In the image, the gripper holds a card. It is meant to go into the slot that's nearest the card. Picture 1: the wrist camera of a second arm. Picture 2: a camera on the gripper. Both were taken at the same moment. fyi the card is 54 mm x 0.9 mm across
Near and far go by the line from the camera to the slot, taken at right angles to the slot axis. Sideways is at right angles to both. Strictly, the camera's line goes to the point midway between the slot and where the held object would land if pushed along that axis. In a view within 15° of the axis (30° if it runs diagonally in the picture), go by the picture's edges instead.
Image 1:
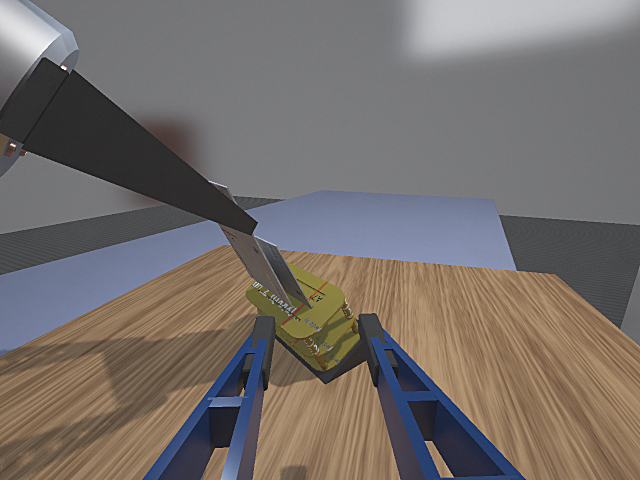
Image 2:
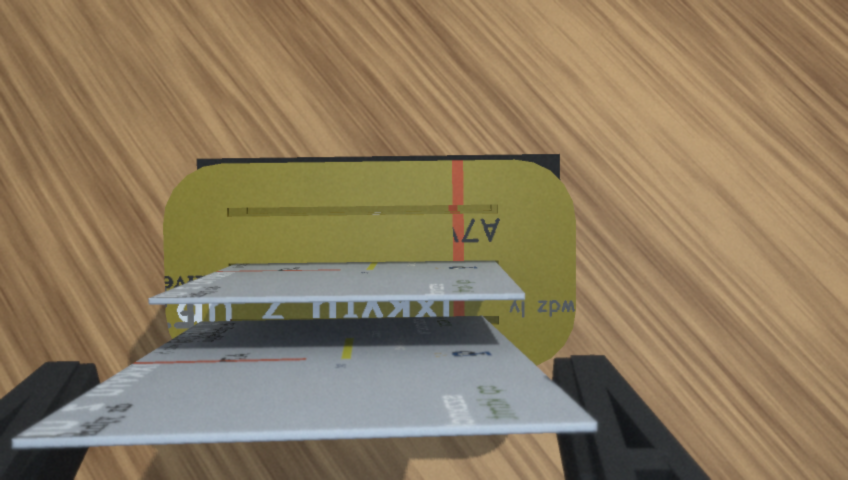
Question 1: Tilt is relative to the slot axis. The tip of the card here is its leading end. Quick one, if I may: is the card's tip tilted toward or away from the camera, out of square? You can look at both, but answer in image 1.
Away

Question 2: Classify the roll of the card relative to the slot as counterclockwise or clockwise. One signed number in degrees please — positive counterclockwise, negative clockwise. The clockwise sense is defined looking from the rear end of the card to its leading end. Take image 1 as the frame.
0

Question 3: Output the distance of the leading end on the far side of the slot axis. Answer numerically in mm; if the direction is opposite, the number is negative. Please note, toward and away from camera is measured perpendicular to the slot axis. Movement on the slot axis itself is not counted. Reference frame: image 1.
3.7

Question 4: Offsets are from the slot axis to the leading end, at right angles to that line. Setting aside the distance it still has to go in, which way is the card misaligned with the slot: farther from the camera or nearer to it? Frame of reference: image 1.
Farther

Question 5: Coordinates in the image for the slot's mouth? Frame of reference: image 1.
[276, 303]

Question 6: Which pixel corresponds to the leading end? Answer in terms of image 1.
[270, 290]

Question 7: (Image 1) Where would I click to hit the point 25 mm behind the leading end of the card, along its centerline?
[254, 264]

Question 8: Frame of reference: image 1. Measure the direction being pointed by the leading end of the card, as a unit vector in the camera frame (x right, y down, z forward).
[0.32, 0.77, 0.55]

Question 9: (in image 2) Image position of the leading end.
[342, 320]

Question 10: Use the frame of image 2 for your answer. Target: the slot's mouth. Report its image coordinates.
[364, 321]

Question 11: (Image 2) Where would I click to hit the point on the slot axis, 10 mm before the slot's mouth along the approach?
[360, 329]

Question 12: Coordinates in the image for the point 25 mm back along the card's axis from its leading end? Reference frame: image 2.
[337, 339]

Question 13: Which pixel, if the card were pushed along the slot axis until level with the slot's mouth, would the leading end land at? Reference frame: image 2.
[347, 313]

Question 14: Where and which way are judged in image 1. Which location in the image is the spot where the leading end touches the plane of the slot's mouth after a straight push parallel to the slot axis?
[276, 300]

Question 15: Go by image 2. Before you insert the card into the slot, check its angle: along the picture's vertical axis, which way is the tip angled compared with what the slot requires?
Down

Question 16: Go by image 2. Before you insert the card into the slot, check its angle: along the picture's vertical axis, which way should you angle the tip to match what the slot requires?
Up
